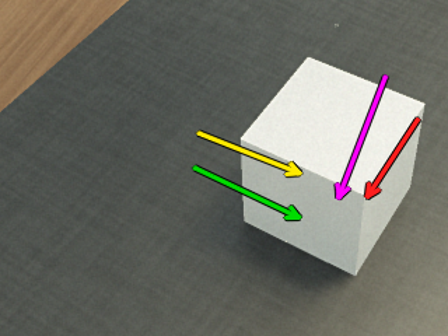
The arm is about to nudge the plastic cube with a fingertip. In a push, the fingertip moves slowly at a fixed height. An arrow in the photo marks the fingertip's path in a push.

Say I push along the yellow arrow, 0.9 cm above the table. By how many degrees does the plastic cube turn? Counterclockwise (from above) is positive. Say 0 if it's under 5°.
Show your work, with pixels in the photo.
The push goes from (199, 133) to (299, 173).
In the photo, it goes mostly right.
The center of mass is at (331, 164). Projected to the push's height, it's at (329, 186).
The push's line passes through the center of mass.
Pushing right, through the center of mass, slides it with almost no turn.
Answer: 0
